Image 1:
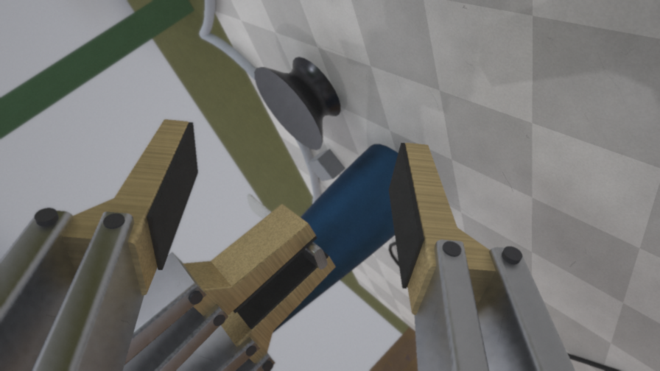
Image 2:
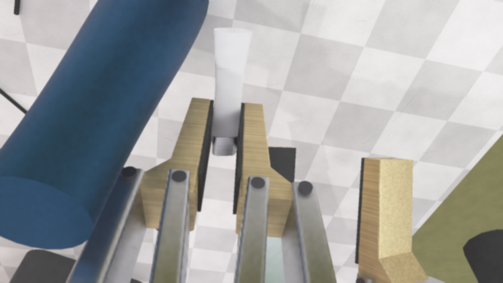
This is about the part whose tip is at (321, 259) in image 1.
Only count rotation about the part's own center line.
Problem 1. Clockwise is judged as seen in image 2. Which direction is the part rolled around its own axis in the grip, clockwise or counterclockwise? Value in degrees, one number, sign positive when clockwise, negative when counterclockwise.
-7.8
